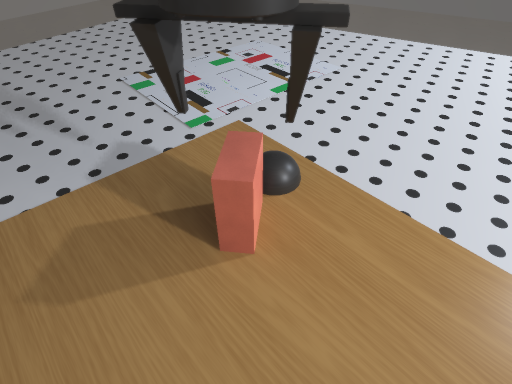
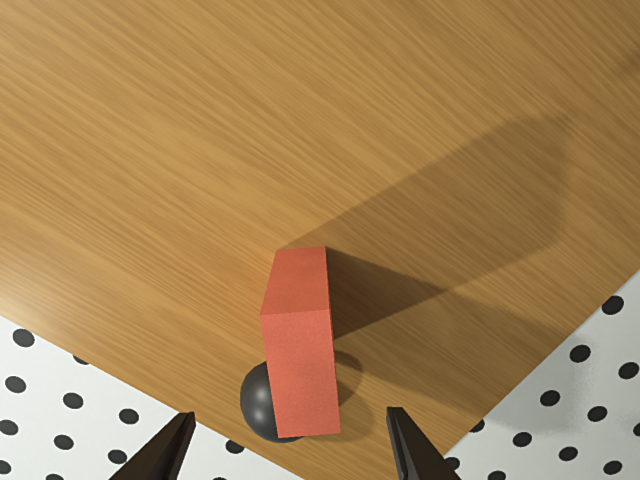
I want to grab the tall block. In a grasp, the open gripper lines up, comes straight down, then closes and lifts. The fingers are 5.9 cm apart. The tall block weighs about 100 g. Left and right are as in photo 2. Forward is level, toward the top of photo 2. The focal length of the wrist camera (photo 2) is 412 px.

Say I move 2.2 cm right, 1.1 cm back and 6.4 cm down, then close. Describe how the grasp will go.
A finger hits the tall block on the way in.
